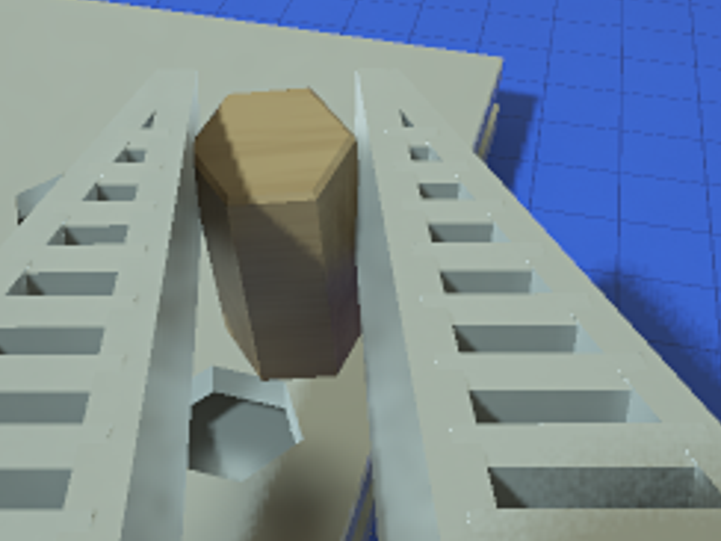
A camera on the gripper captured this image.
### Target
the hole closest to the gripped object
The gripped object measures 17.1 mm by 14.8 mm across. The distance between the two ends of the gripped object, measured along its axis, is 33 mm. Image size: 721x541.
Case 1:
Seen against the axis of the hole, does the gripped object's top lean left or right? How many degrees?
Left, 6 degrees

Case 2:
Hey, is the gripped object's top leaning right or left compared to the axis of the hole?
Left

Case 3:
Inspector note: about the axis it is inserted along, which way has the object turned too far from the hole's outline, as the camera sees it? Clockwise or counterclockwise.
counterclockwise

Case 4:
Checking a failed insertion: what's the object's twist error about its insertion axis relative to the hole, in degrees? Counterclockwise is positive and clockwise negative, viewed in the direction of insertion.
18°

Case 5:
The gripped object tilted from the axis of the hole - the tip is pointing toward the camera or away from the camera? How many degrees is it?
Away, 16 degrees

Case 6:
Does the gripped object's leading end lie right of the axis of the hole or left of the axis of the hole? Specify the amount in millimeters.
Right, 8.9 mm

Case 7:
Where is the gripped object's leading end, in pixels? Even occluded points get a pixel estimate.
(297, 326)

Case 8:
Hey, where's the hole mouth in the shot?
(225, 420)

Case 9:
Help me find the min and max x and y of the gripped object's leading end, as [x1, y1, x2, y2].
[236, 277, 360, 378]

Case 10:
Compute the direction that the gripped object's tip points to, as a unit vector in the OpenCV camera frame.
[0.11, 0.69, 0.72]

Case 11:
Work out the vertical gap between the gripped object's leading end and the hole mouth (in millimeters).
13.5 mm

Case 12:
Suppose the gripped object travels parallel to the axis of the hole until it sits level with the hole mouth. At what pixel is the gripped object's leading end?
(297, 409)

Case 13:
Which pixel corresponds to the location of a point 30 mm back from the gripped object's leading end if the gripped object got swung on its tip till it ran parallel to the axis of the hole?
(298, 108)
